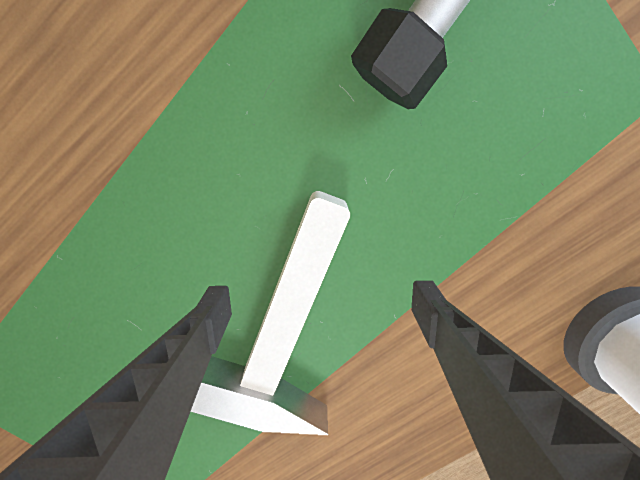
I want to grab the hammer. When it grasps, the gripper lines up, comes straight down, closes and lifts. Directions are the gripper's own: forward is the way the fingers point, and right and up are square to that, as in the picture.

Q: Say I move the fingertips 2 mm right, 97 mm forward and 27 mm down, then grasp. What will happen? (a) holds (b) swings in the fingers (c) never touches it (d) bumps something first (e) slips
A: b
